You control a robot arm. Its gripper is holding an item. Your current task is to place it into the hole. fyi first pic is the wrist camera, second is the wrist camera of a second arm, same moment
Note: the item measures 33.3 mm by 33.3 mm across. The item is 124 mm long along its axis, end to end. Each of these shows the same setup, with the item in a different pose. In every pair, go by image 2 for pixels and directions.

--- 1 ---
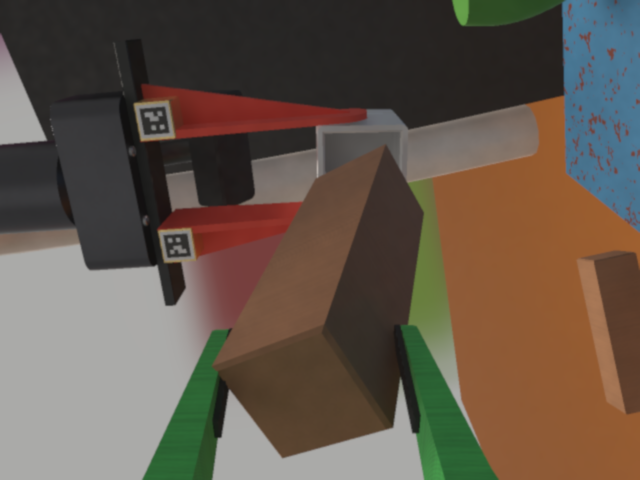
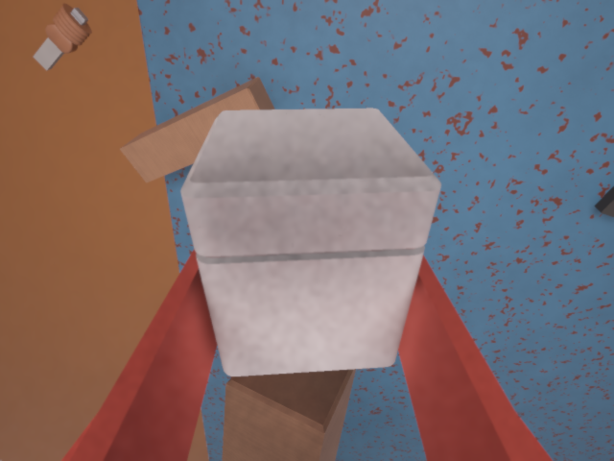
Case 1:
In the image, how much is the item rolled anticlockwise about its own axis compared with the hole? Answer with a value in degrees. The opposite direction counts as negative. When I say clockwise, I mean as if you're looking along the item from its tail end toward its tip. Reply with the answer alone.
29
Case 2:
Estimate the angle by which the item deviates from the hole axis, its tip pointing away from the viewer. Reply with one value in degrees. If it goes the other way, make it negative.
14
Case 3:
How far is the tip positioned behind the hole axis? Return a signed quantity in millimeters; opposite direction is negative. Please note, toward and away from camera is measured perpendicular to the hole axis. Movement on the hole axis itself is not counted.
0
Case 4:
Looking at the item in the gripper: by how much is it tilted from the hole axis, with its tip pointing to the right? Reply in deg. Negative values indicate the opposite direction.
7
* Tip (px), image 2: (297, 367)

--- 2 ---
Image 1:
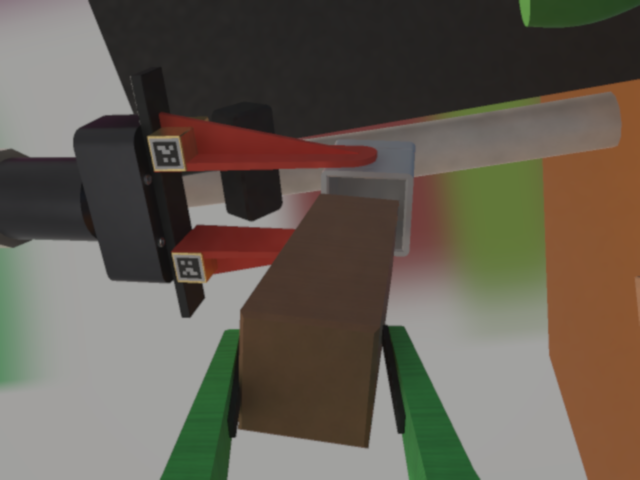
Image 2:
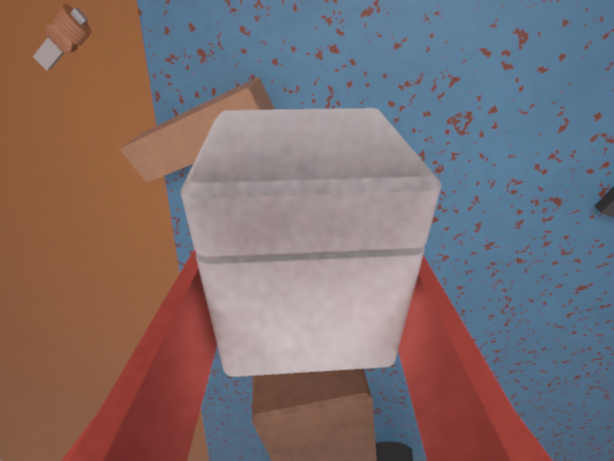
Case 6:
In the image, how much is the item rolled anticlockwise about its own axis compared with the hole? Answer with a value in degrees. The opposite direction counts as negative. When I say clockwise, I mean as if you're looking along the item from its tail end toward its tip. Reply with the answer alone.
-2
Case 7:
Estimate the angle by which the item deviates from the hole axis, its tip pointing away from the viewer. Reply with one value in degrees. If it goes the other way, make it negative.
0
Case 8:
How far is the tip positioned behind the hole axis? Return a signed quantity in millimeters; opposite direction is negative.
-2
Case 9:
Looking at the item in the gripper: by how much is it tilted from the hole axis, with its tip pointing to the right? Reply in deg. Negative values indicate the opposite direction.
-9
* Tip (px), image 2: (304, 354)

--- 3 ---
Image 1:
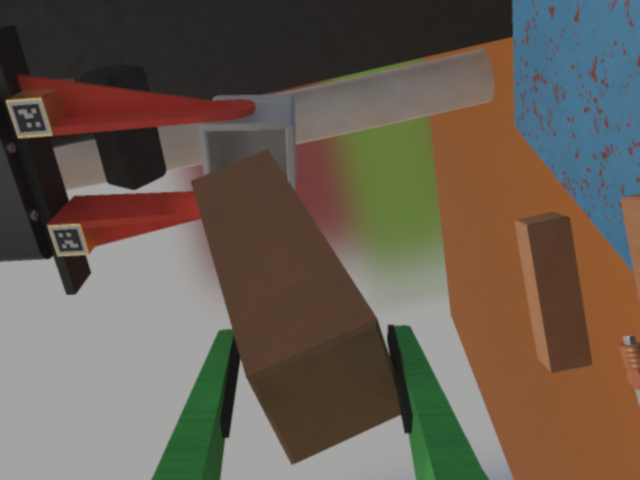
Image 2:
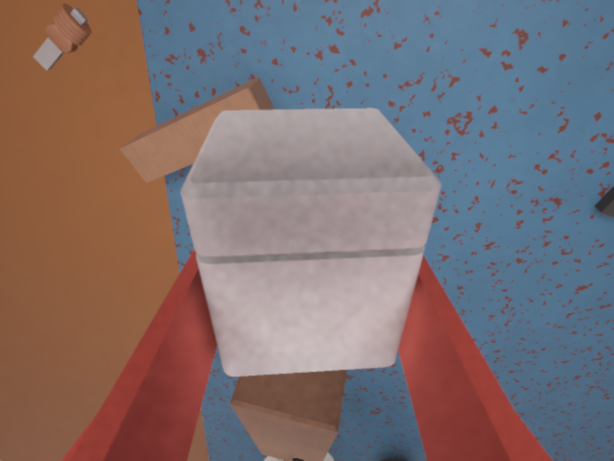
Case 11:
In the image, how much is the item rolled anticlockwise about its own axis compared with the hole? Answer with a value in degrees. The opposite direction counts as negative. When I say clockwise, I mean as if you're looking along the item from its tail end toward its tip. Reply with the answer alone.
17
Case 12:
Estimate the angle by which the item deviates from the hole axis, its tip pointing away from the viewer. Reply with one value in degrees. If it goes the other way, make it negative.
-15
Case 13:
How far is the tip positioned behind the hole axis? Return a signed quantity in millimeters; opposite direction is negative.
0
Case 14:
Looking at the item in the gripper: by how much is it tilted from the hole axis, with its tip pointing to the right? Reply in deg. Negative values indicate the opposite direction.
1
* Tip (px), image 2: (296, 361)

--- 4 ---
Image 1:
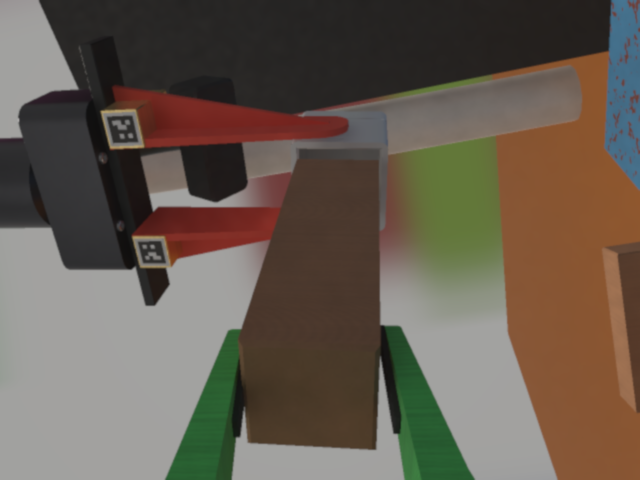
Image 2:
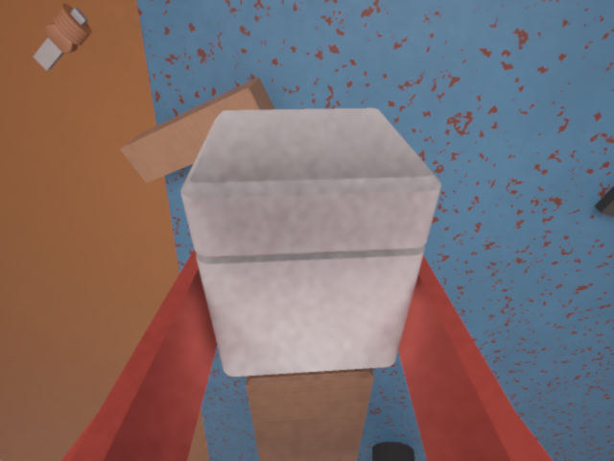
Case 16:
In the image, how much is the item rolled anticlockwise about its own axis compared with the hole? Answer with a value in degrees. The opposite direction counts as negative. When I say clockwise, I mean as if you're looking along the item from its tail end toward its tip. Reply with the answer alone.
0
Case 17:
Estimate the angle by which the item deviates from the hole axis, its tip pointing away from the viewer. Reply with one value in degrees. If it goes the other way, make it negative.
0
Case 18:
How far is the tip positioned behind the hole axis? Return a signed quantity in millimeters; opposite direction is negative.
0
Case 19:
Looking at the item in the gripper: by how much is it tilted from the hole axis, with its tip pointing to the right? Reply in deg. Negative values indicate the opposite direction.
0
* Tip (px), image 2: (306, 326)

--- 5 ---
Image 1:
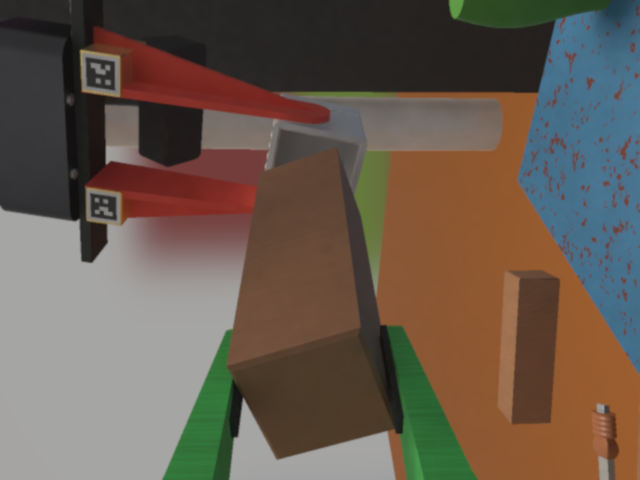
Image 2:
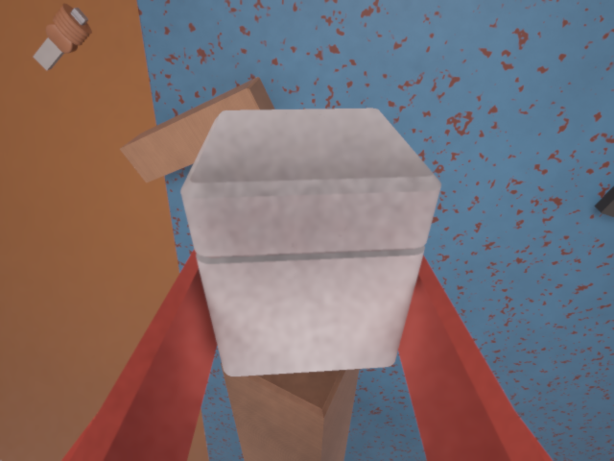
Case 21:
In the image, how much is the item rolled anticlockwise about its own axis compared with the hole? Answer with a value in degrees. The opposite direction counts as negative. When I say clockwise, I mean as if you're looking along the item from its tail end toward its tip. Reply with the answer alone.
31
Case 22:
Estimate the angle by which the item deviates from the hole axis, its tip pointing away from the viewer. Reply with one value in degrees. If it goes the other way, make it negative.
0
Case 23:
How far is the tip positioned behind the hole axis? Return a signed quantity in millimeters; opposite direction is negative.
0
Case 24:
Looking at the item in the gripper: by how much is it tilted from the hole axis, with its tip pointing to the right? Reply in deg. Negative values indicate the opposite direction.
0
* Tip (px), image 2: (297, 340)
